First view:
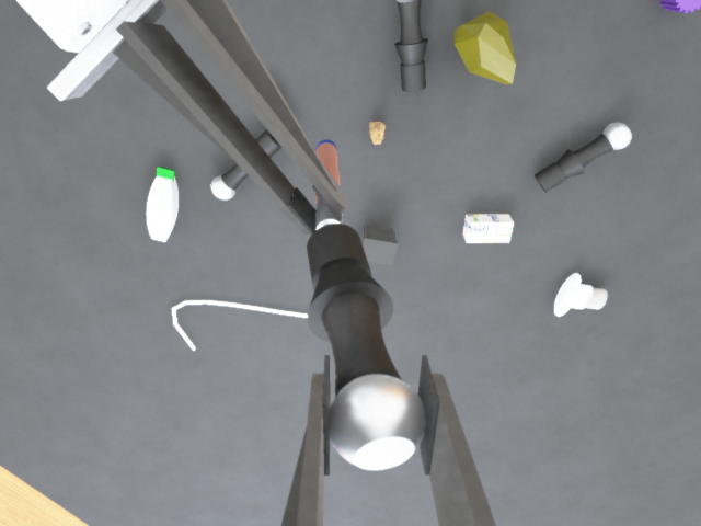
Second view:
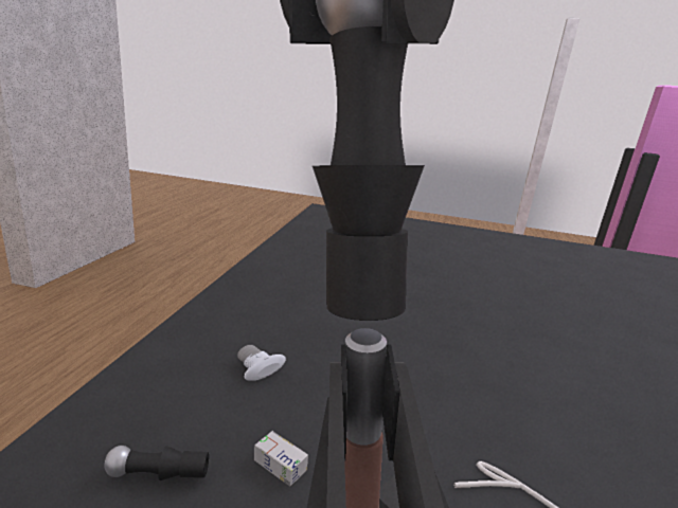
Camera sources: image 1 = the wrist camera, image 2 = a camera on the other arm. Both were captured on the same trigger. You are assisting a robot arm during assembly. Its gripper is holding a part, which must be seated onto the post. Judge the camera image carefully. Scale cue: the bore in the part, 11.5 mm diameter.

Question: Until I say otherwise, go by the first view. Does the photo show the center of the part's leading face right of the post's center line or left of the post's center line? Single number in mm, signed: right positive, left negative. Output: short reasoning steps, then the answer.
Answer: Leading end at [333, 245], post at [329, 233]
Gap along the axis ≈ 7.3 mm
Pushed straight on, it lands at [333, 236]
Its miss has a component of 3.3 px right
Scale that way ≈ 2.63 px/mm
Offset = 3.3 / 2.63 = 1.3 mm
So: +1.3

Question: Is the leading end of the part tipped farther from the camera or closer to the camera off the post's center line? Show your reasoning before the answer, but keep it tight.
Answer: Leading end at [333, 245]
50 mm back along its center line: [359, 350]
If it were straight, that would be at [338, 332]
The difference has a component of 21.2 px farther from the camera
At about 2.79 px/mm, that's 21.2 / 2.79 = 7.6 mm
Its back end leans asin(7.6 / 50) = 9° that way, so its leading end points closer to the camera
So: Closer

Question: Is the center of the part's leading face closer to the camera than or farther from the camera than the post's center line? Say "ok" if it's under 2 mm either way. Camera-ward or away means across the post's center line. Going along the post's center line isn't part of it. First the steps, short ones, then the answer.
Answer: The first view: leading end at [333, 245], post at [329, 233]
The second view: leading end at [365, 307], post at [366, 336]
Let g be the gap along the axis, d the offset away from the first view's camera, and s the offset to the right in the first view
s ≈ 1.3 mm
In the first view it looks 4.6 mm out along the axis: 0.45 g + 0.89 d - 0.01 s = 4.6
In the second view it looks 7.2 mm out along the axis: 0.84 g + 0.46 d + 0.27 s = 7.2
Solving: g = 7.4 mm, d = 1.5 mm
So: ok

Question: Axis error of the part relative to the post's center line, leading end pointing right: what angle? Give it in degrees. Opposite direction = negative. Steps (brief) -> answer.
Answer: Leading end at [333, 245]
50 mm back along its center line: [359, 350]
If it were straight, that would be at [338, 332]
The difference has a component of 20.2 px right
At about 3.6 px/mm, that's 20.2 / 3.6 = 5.6 mm
Its back end leans asin(5.6 / 50) = 6° that way, so its leading end points left
So: -6
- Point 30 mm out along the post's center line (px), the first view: [331, 275]
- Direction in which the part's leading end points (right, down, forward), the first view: [-0.16, -0.63, 0.76]
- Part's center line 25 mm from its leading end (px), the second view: [367, 210]
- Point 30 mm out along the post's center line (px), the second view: [369, 225]
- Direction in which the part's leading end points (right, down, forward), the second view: [0.00, 0.98, 0.19]
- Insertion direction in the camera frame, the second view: [0.00, 0.93, 0.38]
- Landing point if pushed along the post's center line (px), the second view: [364, 332]
